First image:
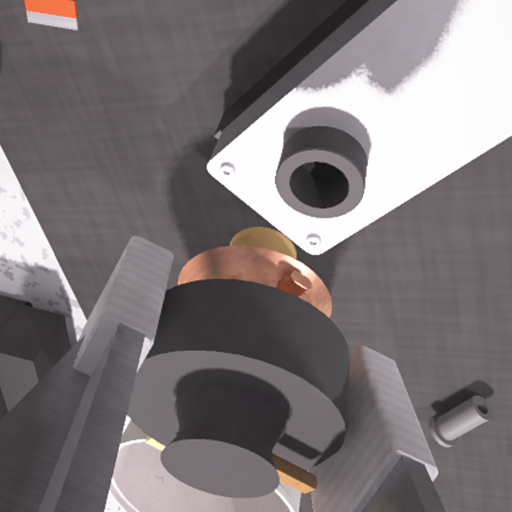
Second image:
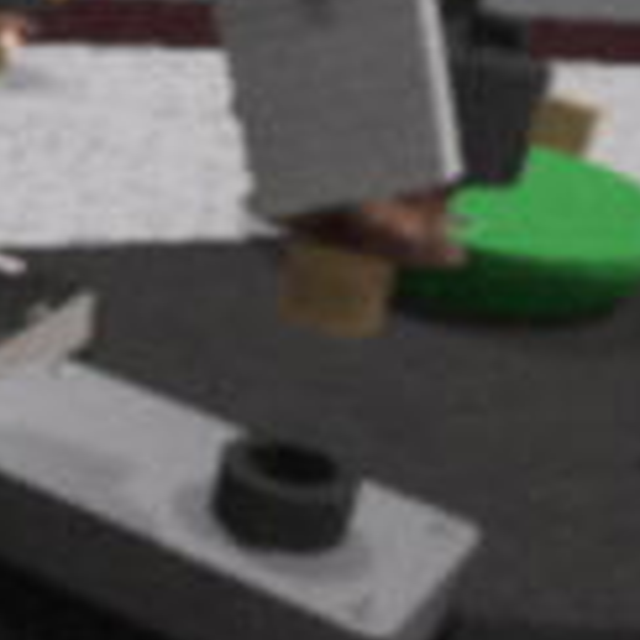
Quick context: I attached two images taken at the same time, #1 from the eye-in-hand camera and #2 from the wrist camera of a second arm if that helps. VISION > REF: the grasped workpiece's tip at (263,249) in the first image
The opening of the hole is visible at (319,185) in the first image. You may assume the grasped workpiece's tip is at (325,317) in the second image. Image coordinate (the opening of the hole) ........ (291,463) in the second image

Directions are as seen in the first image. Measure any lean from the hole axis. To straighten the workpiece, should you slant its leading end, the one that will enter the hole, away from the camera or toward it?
away
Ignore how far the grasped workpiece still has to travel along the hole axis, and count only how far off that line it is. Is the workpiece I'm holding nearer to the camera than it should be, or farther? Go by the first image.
It's nearer than it should be.
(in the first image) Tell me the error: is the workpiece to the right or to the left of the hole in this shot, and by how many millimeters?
To the left, 9.8 millimeters
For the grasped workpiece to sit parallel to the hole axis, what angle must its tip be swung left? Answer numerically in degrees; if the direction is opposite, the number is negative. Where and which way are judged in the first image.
-2.7
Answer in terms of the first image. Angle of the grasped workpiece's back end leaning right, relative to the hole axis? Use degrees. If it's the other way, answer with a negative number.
+2.7
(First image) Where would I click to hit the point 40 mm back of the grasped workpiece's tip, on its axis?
(230,414)
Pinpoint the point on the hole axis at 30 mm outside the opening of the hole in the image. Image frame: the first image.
(303,267)
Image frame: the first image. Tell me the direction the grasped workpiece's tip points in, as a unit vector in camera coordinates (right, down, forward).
[0.18, -0.63, 0.76]
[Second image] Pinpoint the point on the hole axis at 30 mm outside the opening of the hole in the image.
(332,295)
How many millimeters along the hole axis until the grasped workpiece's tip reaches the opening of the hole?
29.9 mm
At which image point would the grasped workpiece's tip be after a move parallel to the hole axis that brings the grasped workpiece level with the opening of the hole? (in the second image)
(283,490)
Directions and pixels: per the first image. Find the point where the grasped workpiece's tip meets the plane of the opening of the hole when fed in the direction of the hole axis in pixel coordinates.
(284,170)
